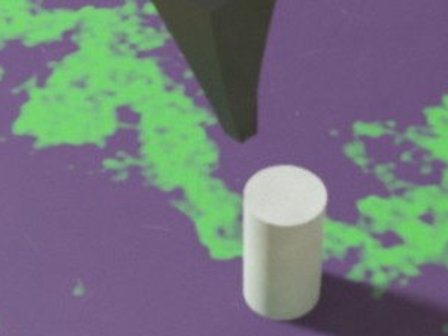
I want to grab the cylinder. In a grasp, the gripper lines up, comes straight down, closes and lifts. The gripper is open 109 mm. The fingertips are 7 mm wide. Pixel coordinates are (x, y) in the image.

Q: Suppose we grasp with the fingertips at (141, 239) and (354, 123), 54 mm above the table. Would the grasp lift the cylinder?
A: No
